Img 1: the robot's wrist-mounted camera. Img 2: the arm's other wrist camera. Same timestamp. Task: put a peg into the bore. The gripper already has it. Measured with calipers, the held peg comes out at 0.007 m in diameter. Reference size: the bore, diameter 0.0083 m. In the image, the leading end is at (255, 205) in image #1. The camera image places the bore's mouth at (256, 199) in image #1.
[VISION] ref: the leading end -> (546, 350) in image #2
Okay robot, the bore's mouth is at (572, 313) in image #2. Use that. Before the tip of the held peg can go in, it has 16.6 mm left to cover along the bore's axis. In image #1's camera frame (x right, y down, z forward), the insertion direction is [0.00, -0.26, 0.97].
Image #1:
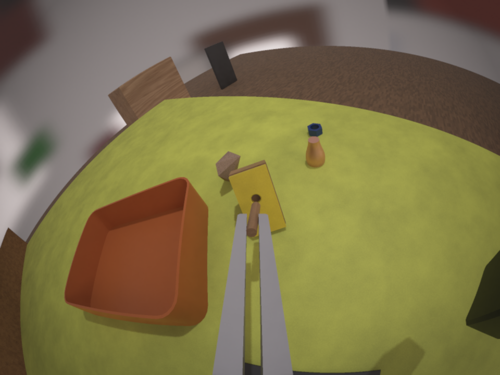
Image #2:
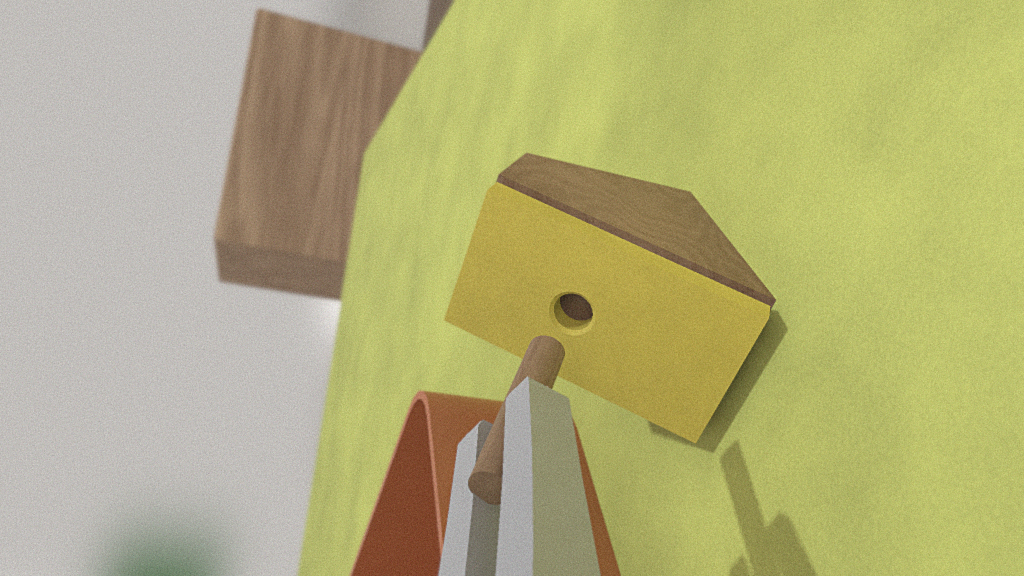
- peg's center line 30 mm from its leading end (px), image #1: (252, 227)
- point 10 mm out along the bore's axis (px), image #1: (256, 203)
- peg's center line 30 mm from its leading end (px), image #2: (499, 464)
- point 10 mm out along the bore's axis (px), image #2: (558, 335)
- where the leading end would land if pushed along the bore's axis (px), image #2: (570, 313)
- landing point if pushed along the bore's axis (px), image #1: (255, 198)
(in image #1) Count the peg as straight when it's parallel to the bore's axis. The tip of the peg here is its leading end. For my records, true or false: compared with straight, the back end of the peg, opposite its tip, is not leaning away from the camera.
False
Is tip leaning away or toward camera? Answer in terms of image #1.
toward
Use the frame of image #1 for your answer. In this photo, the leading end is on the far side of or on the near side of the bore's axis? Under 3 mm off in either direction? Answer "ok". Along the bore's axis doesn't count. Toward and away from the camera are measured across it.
ok
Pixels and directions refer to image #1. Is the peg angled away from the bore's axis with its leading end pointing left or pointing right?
right
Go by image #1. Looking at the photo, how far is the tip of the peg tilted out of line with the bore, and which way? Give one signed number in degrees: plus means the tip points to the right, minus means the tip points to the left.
6°
